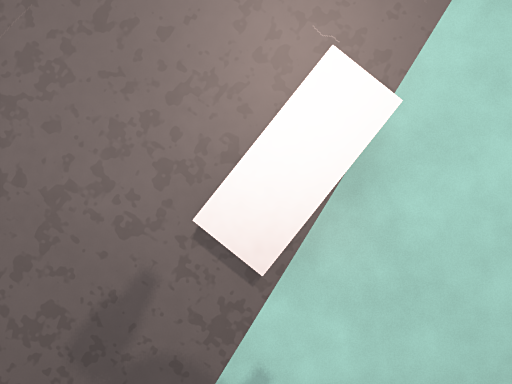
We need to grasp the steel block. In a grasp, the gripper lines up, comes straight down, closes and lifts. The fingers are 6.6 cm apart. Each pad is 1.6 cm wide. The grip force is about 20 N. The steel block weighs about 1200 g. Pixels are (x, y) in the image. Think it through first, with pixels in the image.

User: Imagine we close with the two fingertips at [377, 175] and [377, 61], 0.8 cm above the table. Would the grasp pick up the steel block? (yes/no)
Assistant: Way in: clear.
The fingers overlap it by 2.0 cm from their tips.
They meet a corner or a slope.
That's too steep for friction to hold.
Answer: no
